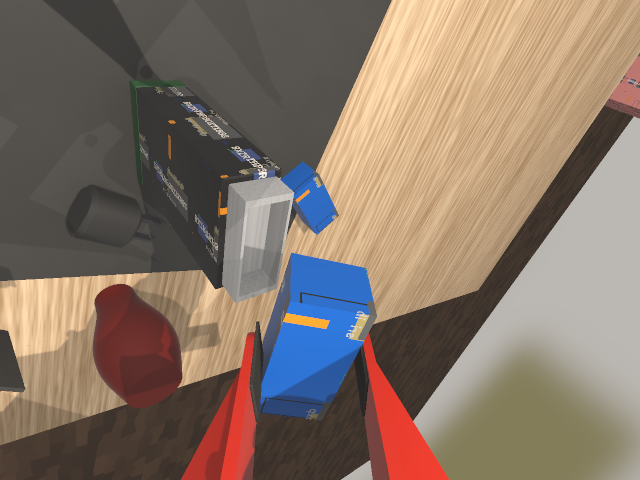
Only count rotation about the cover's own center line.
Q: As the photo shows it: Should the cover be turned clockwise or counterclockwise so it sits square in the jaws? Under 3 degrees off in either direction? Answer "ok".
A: Counterclockwise
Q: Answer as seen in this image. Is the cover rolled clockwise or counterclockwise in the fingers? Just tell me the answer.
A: Clockwise
